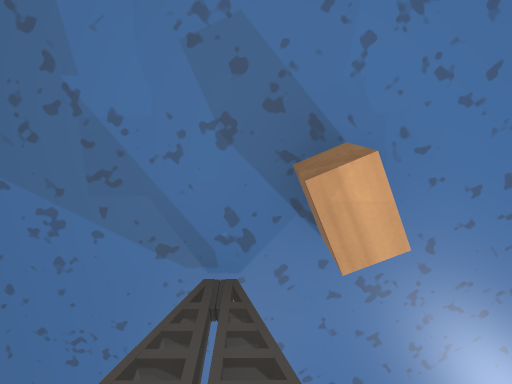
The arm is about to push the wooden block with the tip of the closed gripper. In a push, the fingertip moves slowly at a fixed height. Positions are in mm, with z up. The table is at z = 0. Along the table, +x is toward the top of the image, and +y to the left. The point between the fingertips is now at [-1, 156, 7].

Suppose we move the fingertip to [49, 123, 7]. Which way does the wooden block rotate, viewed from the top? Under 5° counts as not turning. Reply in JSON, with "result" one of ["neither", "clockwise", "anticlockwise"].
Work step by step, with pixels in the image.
The push goes from [220, 285] to [311, 159].
In the image, it goes mostly up.
The center of mass is at [344, 202]. Projected to the push's height, it's at [338, 196].
The push's line passes left of the center of mass.
Pushing up, left of the center of mass, turns it clockwise.
Answer: {"result": "clockwise"}
